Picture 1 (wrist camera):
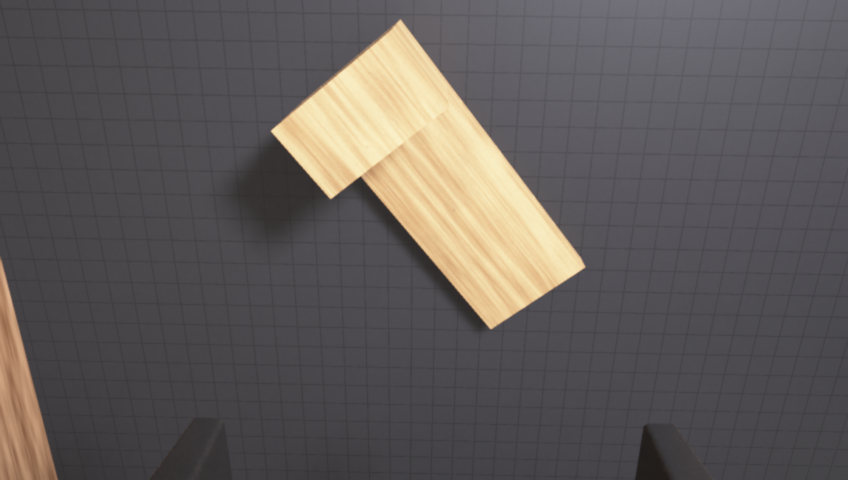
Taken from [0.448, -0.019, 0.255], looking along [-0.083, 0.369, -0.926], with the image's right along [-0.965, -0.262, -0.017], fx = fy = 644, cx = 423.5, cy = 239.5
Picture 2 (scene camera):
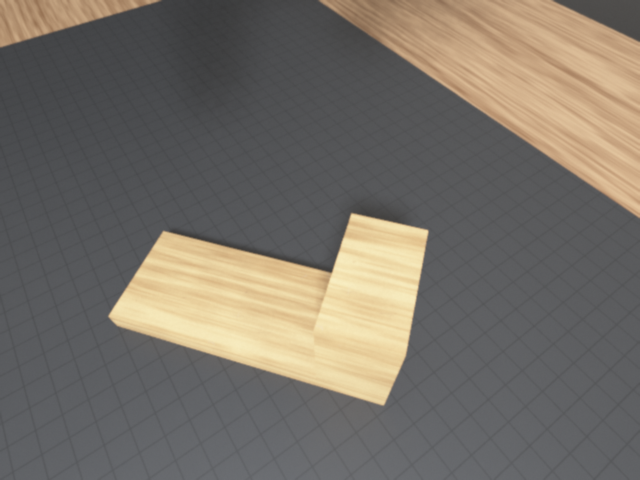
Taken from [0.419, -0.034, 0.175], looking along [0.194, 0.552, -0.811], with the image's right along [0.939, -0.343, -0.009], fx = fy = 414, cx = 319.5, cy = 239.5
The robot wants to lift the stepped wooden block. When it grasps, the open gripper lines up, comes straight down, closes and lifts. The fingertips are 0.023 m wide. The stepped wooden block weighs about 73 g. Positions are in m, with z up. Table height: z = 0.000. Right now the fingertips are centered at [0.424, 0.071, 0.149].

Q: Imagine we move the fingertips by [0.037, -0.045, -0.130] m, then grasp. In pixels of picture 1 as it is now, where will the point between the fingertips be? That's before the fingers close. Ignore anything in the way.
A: [370, 99]

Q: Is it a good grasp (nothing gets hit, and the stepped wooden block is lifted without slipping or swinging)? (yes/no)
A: yes
